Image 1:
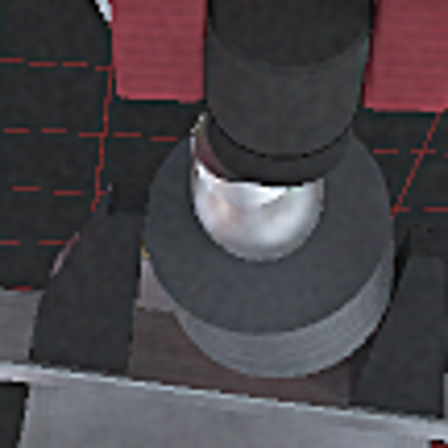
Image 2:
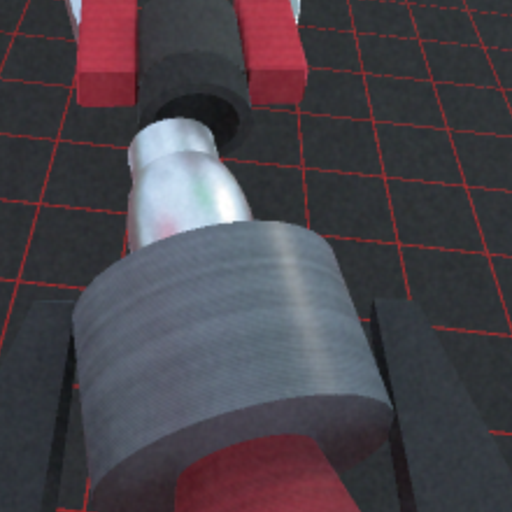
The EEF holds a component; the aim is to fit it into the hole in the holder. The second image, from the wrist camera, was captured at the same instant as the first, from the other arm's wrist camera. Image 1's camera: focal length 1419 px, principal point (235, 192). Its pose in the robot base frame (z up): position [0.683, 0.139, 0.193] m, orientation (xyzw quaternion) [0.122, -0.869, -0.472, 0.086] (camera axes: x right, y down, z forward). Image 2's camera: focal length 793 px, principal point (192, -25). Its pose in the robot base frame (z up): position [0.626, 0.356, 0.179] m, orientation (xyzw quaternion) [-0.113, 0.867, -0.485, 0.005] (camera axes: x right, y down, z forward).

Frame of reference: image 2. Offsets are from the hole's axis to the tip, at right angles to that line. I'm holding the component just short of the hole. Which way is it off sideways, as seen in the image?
Left.

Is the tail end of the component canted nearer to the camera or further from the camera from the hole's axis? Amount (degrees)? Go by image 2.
further, 5 degrees

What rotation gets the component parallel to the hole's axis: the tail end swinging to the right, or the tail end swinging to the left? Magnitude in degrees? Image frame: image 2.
left, 9 degrees

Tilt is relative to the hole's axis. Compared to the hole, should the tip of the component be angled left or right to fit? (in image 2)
Right.
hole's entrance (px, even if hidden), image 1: (278, 124)
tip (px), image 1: (242, 137)
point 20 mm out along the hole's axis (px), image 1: (270, 204)
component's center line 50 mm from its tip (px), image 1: (284, 284)
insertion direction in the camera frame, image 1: [0.03, -0.48, -0.88]
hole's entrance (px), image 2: (196, 124)
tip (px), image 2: (170, 144)
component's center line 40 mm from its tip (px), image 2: (240, 435)
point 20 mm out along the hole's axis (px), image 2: (206, 238)
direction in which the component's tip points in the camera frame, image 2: [-0.21, -0.65, 0.73]
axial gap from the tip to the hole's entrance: 4 mm
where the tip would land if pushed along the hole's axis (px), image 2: (169, 125)
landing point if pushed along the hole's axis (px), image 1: (243, 121)
